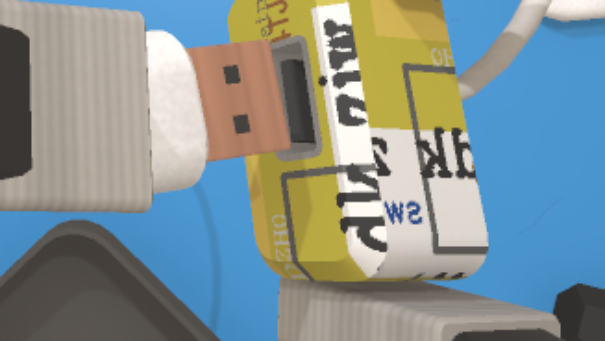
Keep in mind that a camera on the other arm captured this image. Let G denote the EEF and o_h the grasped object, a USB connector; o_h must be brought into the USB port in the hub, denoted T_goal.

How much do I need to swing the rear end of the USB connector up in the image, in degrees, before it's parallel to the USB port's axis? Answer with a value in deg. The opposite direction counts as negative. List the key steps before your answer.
Tip at (266, 95)
10 mm back along its center line: (187, 106)
If it were straight, that would be at (189, 90)
The difference has a component of 15.6 px down in the image
At about 9.36 px/mm, that's 15.6 / 9.36 = 1.7 mm
Its rear end leans asin(1.7 / 10) = 10° that way, so its tip points up in the image
Answer: +10
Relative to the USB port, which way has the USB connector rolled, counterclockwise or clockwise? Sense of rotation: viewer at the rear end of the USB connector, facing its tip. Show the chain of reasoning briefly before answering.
Across its tip, its midline runs from (255, 42) to (277, 149)
Matched to the USB port, that would run from (252, 43) to (280, 149)
So it's rolled about 5° clockwise
Answer: clockwise
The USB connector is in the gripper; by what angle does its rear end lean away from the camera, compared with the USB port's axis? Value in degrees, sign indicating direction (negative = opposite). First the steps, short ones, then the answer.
If it were straight, the USB connector would be seen about 46° from end-on
It's seen about 49° from end-on
Its rear end leans 49 - 46 = 3° away from the camera, so its tip points toward the camera
Answer: +3
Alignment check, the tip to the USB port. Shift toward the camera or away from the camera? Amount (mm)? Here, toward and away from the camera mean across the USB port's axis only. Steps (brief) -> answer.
Tip at (266, 95), USB port at (290, 98)
Gap along the axis ≈ 5.8 mm
Pushed straight in, it lands at (309, 98)
Its miss has a component of 18.0 px toward the camera
Scale that way ≈ 7.36 px/mm
Offset = 18.0 / 7.36 = 2.4 mm
Answer: away, 2.4 mm
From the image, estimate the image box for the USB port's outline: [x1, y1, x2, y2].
[266, 40, 317, 155]
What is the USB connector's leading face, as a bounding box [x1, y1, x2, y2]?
[241, 38, 293, 150]
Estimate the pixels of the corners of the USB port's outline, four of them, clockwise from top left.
(266, 51), (301, 40), (317, 150), (281, 155)
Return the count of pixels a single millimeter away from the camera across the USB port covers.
7.2
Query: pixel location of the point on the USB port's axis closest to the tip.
(249, 96)
